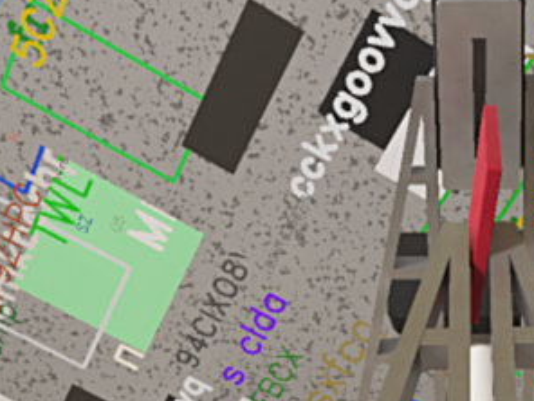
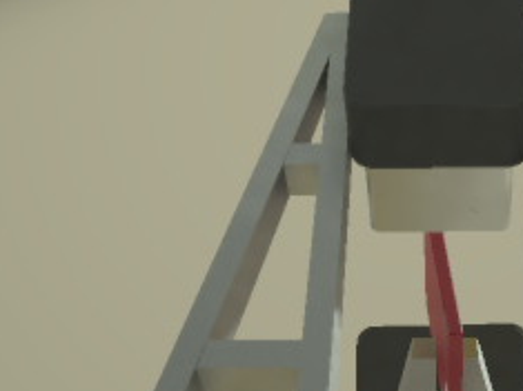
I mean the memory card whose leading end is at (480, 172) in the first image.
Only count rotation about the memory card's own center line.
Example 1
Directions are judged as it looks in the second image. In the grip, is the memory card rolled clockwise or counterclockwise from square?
counterclockwise
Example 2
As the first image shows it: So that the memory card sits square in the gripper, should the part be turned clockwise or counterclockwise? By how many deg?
counterclockwise, 9 degrees
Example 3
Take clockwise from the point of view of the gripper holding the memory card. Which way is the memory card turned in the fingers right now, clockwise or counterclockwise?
clockwise
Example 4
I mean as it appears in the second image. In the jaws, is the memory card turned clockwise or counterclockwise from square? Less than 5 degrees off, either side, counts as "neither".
counterclockwise
